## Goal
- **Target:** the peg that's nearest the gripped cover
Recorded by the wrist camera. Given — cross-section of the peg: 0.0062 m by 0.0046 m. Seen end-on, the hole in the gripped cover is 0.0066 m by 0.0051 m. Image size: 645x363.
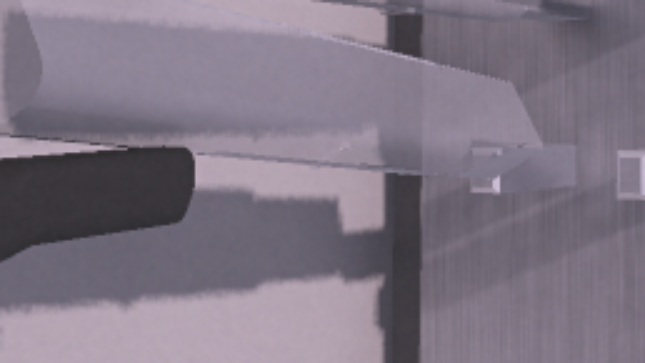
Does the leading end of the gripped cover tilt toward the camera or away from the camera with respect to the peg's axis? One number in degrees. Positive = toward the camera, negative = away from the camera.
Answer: -3.8
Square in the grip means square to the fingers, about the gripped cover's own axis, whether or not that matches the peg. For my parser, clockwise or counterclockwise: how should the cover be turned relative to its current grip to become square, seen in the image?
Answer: clockwise
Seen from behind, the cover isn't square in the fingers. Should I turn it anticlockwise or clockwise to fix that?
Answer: clockwise
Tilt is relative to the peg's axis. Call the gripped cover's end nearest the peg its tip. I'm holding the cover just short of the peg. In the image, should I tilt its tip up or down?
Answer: Up
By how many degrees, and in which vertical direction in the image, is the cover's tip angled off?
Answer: 4.6° down
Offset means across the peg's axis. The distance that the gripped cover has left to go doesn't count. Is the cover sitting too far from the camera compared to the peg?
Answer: No
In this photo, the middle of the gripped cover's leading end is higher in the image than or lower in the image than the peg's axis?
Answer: higher
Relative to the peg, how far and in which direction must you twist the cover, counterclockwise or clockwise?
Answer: Twist it 30.5° clockwise.
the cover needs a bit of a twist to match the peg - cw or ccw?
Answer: cw
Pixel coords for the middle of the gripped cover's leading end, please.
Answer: (501, 130)
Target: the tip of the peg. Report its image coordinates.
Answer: (482, 170)
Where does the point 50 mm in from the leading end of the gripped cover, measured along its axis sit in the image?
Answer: (290, 94)
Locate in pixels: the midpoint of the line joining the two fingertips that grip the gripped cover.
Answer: (173, 60)
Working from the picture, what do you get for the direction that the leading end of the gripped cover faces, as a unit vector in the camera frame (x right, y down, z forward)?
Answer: [0.44, 0.12, 0.89]
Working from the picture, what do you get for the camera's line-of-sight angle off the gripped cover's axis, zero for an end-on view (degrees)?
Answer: 25.2°
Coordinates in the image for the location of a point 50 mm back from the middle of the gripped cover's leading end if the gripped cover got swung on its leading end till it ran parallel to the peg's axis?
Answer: (264, 136)
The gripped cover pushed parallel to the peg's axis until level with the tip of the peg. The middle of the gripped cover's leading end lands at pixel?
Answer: (514, 130)
